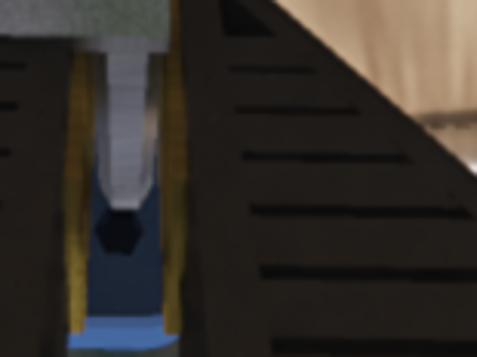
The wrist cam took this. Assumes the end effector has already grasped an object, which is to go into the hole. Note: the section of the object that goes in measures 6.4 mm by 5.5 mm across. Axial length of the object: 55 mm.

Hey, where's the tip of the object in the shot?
(125, 184)
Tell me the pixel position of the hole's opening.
(119, 230)
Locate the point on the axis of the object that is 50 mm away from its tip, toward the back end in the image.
(127, 18)
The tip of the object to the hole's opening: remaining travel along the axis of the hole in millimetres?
Hard to tell from nearly end-on: roughly 4 to 19 mm. A side view would settle it.
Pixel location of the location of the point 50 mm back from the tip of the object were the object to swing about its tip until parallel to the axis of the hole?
(127, 23)
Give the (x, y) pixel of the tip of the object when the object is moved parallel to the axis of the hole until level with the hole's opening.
(125, 215)
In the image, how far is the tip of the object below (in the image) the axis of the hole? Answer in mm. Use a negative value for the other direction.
-1.8
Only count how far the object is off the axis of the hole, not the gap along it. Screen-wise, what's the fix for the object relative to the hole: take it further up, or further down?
Take it further down on the screen.
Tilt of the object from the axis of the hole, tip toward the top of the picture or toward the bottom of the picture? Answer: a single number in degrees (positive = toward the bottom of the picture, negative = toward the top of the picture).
0
